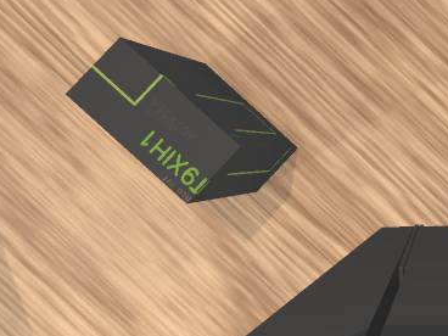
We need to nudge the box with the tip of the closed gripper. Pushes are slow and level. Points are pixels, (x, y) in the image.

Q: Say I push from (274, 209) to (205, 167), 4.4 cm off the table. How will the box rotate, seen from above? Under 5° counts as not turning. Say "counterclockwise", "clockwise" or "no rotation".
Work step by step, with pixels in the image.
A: In the image, it goes mostly left.
The center of mass is at (197, 124). Projected to the push's height, it's at (188, 123).
The push's line passes below the center of mass.
Pushing left, below the center of mass, turns it clockwise.
Answer: clockwise
